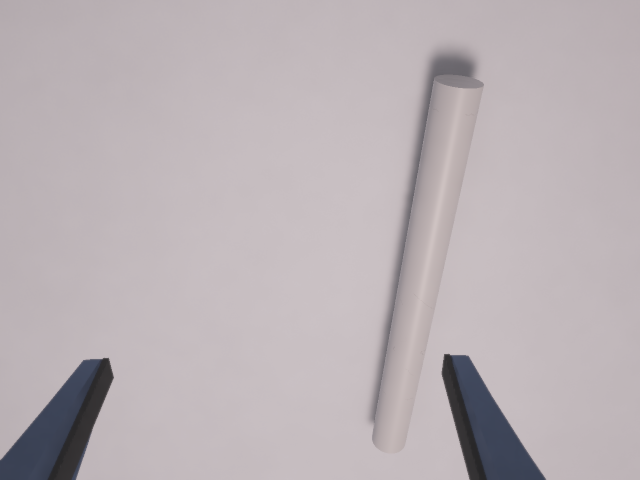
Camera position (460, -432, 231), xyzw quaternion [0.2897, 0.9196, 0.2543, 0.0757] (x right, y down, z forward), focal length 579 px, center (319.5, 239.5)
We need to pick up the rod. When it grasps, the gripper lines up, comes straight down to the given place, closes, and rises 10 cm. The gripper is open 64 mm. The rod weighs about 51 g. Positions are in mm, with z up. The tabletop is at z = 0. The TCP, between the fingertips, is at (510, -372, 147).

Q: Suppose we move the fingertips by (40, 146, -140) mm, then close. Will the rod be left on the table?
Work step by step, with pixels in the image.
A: Open fingertips: (337, 383) and (458, 381)
Their height above the table: 7 mm
Way in: clear.
The fingers overlap it by 12 mm from their tips.
Width at the pads: 18 mm
Once gripped, the pads press on it about 5° from head-on.
Weight: about 51 g
Center of mass: (417, 294), 60 mm horizontally from the middle of where it's gripped
The pads can hold that.
Answer: No.

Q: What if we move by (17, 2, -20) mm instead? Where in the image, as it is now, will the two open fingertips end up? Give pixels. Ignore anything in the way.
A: (92, 343) and (366, 340)

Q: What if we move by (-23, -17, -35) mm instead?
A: (176, 164) and (465, 161)
